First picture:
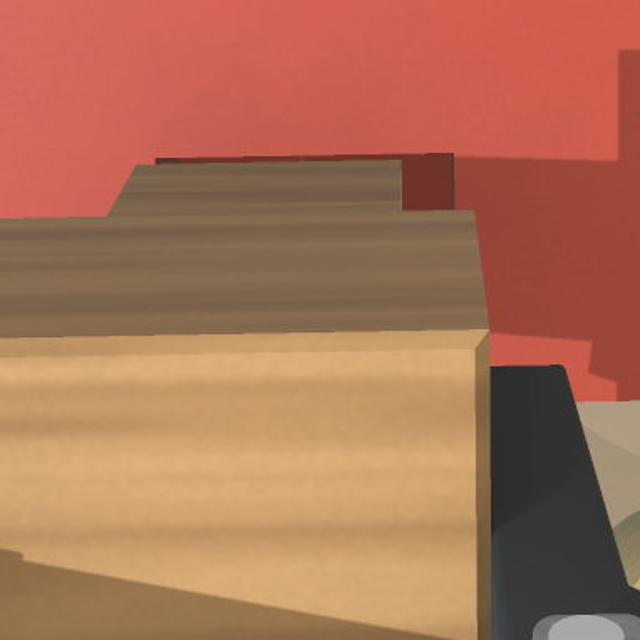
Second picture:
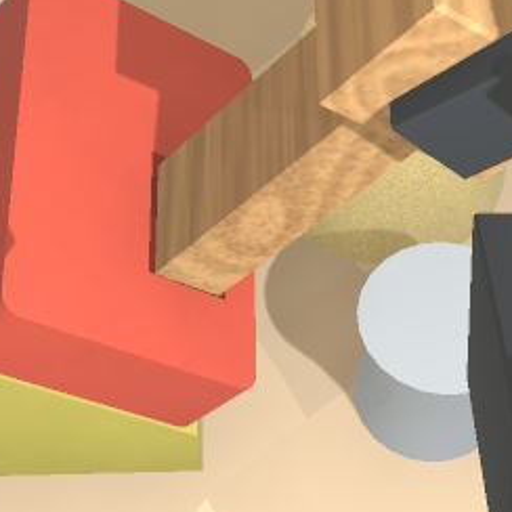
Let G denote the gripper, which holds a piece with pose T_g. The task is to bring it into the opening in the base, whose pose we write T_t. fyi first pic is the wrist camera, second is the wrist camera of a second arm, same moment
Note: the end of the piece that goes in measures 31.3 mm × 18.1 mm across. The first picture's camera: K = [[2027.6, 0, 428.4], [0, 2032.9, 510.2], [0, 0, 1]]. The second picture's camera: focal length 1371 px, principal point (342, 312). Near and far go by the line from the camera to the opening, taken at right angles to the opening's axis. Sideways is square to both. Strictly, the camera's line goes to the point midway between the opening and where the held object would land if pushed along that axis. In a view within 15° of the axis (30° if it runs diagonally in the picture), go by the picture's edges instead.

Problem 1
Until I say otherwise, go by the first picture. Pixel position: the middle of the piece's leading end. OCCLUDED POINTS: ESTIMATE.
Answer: (272, 235)
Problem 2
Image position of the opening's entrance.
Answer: (308, 247)
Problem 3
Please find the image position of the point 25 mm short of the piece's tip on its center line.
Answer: (258, 293)
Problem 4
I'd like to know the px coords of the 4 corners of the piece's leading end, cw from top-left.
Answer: (145, 170), (393, 165), (396, 299), (154, 303)
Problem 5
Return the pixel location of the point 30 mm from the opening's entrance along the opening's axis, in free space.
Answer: (295, 323)
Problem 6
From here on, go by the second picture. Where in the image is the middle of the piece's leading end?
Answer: (186, 232)
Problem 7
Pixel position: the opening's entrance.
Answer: (188, 225)
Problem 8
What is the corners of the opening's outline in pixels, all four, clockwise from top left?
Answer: (152, 150), (225, 182), (225, 300), (148, 271)
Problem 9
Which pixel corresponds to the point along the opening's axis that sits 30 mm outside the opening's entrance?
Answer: (261, 168)
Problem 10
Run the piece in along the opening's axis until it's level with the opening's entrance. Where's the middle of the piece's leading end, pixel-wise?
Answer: (181, 235)
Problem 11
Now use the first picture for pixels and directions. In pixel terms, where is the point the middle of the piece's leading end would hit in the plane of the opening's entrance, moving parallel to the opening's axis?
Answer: (273, 230)
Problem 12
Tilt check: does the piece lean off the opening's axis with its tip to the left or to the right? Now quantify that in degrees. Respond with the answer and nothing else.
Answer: 0°
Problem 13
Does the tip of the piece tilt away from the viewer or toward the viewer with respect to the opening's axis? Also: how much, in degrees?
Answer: Away, 1°
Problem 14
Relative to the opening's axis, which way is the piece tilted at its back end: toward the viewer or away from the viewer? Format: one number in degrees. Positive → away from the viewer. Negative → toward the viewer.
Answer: -1
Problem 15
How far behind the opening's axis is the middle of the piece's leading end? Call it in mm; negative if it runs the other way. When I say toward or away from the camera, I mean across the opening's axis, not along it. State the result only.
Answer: -1
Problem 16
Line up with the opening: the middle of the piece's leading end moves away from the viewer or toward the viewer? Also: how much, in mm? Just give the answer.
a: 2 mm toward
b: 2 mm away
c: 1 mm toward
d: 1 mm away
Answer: d
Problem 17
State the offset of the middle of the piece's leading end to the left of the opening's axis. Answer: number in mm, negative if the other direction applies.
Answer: 4
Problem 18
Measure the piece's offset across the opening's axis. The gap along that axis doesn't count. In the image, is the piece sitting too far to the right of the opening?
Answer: No
